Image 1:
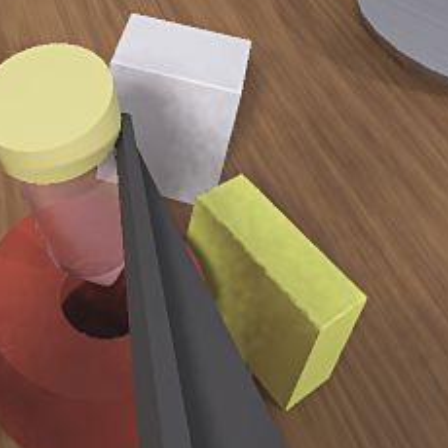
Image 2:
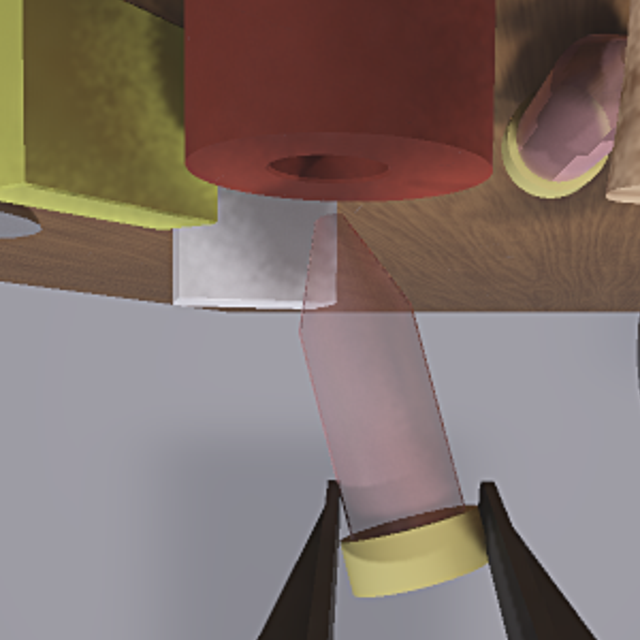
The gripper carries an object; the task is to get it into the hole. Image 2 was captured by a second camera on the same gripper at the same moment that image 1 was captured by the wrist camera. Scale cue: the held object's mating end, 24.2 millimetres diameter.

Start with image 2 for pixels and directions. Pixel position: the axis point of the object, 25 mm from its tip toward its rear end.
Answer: (359, 334)

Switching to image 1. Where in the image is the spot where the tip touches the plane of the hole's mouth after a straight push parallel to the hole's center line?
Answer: (103, 296)

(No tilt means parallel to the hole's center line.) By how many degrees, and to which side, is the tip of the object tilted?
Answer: 14° to the right

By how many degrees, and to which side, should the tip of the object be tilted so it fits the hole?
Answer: 14° to the left

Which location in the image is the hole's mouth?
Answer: (103, 296)

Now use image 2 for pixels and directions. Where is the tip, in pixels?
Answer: (329, 218)

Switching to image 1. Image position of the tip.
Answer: (106, 275)

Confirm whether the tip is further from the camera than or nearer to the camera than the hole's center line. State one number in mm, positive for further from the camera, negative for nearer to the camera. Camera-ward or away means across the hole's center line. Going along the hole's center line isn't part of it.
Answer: -0.2

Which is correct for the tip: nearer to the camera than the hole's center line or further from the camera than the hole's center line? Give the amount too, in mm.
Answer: Nearer, 0.2 mm

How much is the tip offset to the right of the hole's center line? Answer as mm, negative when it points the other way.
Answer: 0.0

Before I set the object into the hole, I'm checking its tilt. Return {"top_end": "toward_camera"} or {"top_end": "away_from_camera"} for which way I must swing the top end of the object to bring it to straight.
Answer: {"top_end": "away_from_camera"}

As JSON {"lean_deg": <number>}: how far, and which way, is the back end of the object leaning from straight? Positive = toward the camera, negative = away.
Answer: {"lean_deg": 9}

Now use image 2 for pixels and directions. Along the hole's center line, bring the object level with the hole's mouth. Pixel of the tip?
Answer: (329, 170)

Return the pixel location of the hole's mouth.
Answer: (329, 170)

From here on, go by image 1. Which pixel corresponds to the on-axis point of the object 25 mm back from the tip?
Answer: (89, 226)

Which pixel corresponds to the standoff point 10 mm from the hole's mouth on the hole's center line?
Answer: (106, 274)

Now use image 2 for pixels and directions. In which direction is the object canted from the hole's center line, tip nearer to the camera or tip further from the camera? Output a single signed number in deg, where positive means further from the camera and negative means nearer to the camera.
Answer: +7

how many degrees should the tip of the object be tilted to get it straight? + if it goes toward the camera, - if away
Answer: +7°
